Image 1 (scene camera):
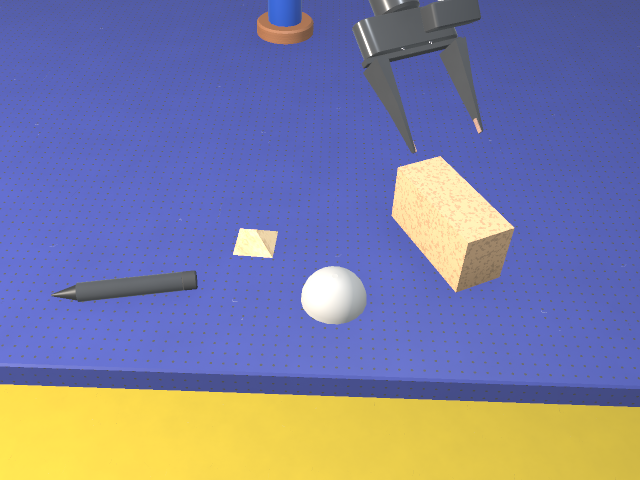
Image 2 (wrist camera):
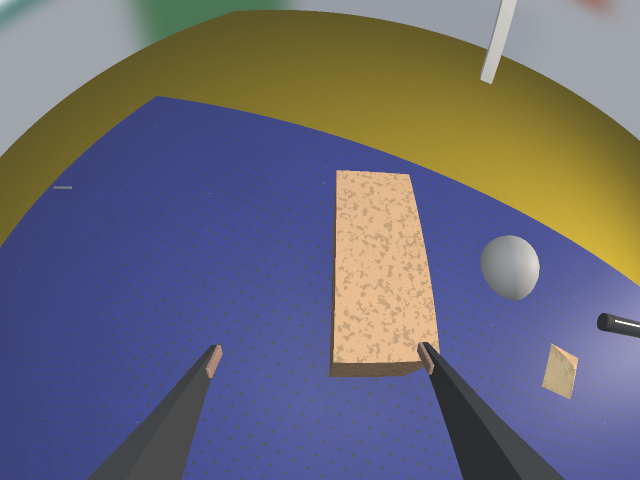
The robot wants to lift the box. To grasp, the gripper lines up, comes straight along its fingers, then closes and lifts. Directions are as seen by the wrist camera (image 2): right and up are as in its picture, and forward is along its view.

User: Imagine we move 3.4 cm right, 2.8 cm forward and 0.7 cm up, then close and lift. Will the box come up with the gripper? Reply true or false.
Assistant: true

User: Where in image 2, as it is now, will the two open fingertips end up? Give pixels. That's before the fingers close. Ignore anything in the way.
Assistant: (308, 317) and (460, 308)

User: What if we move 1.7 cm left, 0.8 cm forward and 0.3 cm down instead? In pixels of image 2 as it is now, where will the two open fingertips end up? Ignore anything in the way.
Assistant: (195, 345) and (374, 349)

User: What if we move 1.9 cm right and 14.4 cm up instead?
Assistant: (275, 28) and (439, 37)

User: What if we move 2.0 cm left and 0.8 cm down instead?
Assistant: (181, 361) and (368, 367)

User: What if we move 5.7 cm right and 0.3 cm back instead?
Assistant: (363, 355) and (525, 332)
